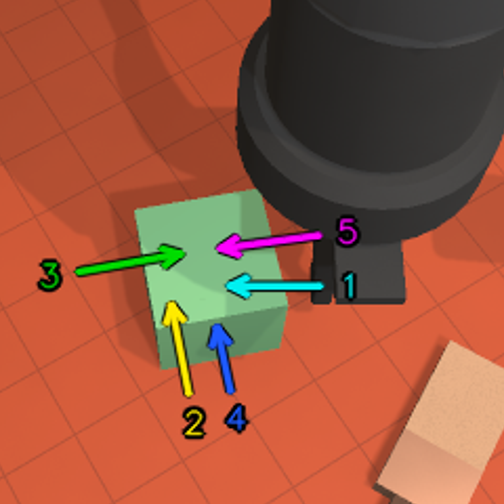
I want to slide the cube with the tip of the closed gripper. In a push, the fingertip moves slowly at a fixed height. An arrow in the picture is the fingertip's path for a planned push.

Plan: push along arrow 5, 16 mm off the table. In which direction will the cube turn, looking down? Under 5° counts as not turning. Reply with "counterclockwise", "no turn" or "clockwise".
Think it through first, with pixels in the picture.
The push goes from (318, 235) to (220, 248).
In the picture, it goes mostly left.
The center of mass is at (209, 281). Projected to the push's height, it's at (209, 290).
The push's line passes above the center of mass.
Pushing left, above the center of mass, turns it counterclockwise.
Answer: counterclockwise
